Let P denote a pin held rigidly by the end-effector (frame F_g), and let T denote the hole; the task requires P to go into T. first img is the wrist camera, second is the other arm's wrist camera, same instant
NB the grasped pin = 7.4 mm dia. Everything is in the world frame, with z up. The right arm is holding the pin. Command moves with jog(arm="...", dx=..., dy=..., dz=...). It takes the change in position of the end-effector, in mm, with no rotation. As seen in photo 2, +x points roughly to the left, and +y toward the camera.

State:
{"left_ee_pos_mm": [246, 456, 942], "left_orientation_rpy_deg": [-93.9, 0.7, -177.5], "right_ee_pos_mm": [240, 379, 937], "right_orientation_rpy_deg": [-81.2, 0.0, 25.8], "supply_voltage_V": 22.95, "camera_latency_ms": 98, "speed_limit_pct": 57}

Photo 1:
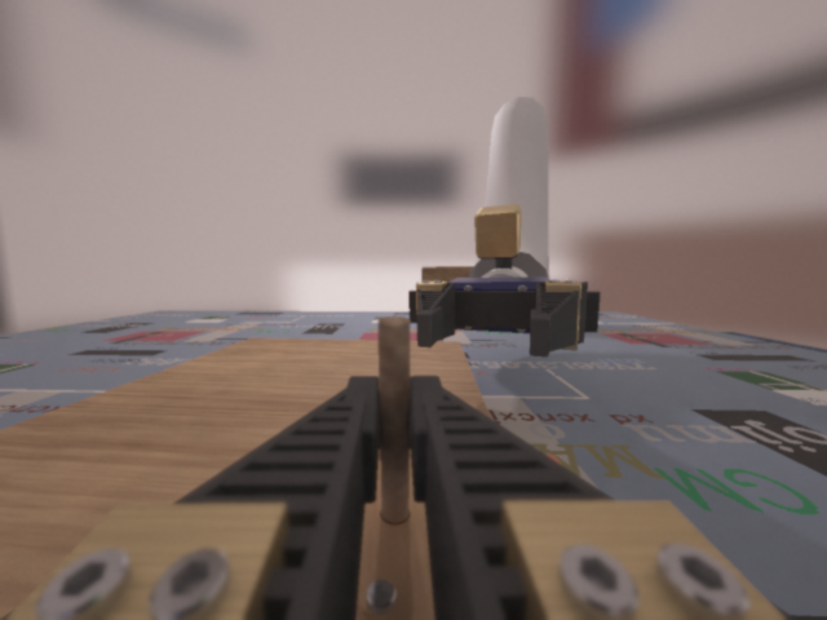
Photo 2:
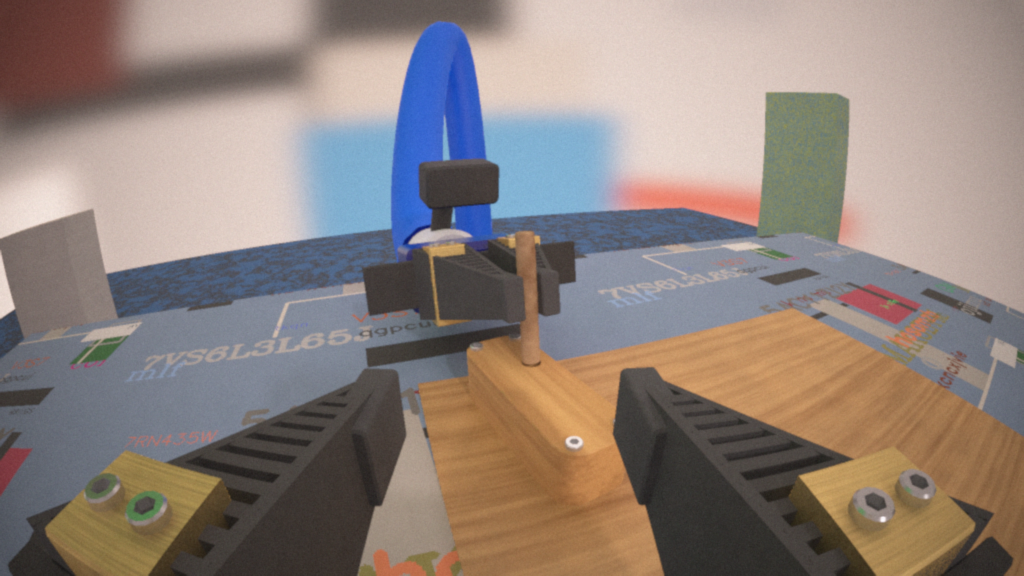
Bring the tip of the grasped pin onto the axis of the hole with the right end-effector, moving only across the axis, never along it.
jog(arm="right", dx=0, dy=0, dz=0)

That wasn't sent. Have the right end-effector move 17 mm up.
jog(arm="right", dx=0, dy=0, dz=17)

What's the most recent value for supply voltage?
22.95 V
